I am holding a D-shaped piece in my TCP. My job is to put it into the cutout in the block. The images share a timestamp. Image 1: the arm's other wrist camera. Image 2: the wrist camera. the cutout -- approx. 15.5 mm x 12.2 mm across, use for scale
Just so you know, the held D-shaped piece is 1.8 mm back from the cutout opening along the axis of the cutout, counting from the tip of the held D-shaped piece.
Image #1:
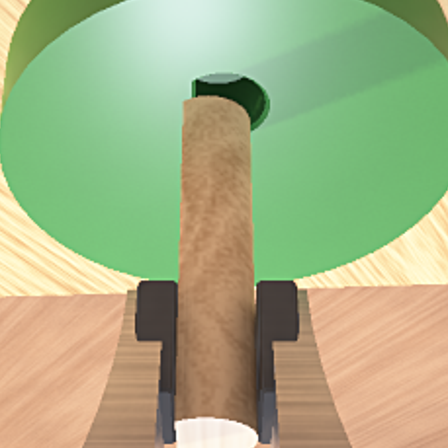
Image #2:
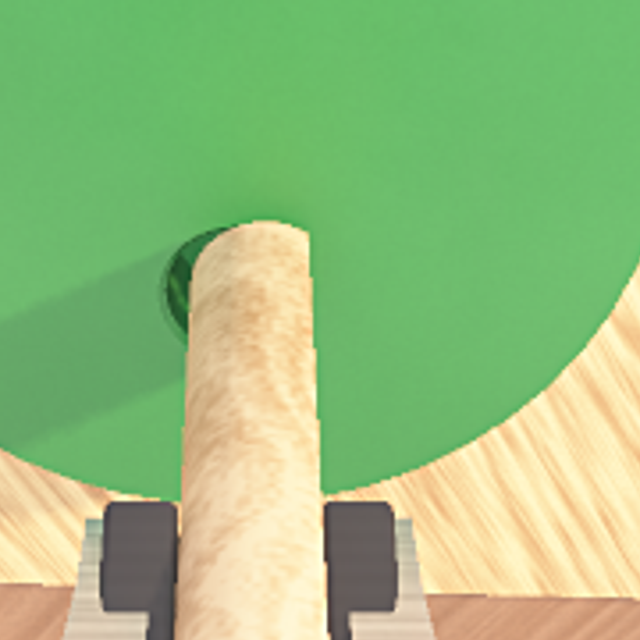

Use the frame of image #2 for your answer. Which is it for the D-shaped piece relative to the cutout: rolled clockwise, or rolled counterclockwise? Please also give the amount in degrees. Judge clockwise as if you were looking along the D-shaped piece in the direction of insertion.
0°
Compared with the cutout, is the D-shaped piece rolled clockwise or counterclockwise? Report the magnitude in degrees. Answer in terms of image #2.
0°
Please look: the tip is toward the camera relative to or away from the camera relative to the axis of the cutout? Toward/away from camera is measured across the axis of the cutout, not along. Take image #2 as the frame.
Toward
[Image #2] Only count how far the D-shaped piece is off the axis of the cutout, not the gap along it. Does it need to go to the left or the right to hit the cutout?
left
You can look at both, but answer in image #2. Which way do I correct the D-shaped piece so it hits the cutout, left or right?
left
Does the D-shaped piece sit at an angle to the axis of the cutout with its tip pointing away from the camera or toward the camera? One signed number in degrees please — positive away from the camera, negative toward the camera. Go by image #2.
1
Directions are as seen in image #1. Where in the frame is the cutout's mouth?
[222, 107]
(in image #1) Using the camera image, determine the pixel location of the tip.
[208, 125]
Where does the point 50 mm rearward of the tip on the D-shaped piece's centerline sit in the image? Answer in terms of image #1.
[206, 378]
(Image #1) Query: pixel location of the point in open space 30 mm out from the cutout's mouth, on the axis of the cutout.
[229, 247]
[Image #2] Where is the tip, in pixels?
[264, 286]
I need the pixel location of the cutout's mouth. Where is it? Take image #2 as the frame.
[240, 297]
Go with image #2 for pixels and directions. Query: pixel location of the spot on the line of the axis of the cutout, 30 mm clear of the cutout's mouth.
[227, 483]
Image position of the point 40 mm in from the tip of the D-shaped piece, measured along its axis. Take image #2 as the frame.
[267, 547]
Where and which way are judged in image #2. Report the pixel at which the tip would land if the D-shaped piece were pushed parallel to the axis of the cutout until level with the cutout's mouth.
[265, 276]
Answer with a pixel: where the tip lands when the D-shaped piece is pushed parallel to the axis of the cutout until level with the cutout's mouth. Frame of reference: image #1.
[207, 117]
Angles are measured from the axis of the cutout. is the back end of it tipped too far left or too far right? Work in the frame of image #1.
left
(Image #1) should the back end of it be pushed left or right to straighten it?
right
